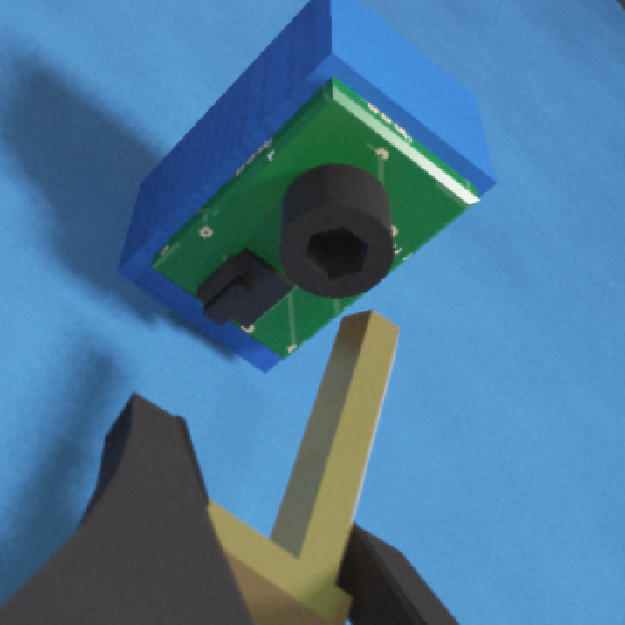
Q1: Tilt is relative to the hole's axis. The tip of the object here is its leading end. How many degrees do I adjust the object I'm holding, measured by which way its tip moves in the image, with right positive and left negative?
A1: -11°
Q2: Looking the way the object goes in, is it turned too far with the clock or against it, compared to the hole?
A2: Against it
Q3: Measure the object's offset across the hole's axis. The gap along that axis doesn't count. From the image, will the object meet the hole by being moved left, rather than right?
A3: Yes
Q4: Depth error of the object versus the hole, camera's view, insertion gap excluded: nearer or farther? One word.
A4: farther
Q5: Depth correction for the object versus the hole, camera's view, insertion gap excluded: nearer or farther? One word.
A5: nearer
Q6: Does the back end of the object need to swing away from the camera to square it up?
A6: Yes
